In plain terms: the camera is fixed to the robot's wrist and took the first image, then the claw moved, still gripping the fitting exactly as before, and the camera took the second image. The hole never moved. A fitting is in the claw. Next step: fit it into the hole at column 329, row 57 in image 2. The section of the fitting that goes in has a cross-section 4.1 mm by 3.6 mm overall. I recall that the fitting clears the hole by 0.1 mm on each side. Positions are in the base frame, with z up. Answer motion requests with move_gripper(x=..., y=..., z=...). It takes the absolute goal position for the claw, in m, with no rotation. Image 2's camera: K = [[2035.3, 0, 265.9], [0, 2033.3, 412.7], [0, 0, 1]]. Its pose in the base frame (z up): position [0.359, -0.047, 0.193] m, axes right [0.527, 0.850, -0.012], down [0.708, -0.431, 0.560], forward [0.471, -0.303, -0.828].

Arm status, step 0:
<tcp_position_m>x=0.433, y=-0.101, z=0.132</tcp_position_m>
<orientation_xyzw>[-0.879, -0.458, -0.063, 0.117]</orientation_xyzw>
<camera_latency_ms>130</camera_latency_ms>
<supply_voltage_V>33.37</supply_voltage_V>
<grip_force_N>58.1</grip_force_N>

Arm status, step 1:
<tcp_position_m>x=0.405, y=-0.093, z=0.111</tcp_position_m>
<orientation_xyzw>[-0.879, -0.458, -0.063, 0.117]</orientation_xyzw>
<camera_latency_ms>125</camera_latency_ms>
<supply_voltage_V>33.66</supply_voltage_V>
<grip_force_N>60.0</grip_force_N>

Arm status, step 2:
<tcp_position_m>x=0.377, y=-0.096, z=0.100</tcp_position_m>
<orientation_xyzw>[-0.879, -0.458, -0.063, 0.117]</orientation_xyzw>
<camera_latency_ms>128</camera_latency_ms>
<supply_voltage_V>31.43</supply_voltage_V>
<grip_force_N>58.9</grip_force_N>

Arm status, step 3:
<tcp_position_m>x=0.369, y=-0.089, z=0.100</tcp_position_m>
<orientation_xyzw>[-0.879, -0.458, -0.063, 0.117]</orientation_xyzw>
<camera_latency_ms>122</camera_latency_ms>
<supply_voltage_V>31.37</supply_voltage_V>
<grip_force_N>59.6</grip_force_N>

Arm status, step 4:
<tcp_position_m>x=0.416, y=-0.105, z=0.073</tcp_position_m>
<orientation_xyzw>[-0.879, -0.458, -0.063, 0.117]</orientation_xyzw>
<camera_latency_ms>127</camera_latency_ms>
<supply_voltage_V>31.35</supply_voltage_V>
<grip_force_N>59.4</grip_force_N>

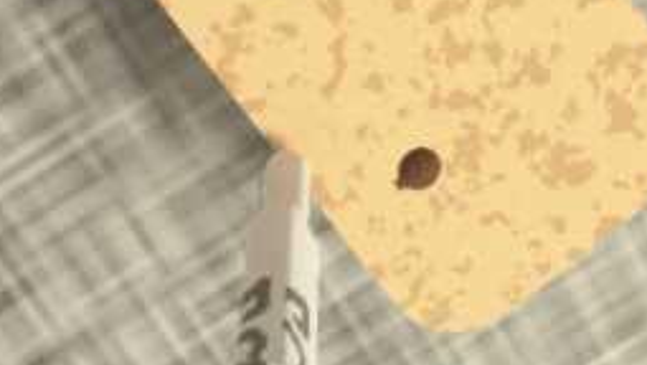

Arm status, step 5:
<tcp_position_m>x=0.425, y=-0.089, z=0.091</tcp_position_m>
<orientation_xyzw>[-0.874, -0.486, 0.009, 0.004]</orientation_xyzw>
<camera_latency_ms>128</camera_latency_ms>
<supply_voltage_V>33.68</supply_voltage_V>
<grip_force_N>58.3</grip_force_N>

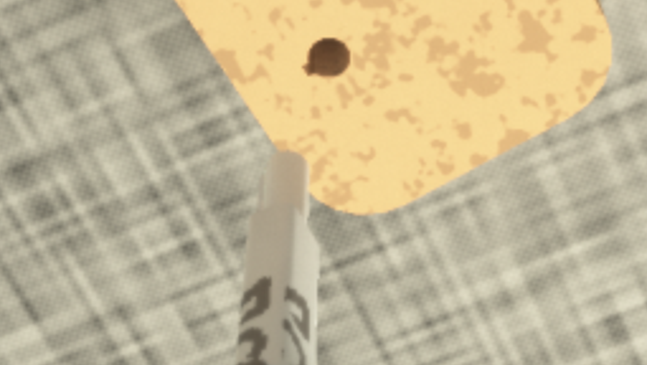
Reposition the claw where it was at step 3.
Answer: move_gripper(x=0.369, y=-0.089, z=0.100)

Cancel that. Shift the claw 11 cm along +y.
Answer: move_gripper(x=0.425, y=0.021, z=0.091)

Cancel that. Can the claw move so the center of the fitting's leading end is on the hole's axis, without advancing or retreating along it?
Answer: move_gripper(x=0.425, y=-0.085, z=0.091)
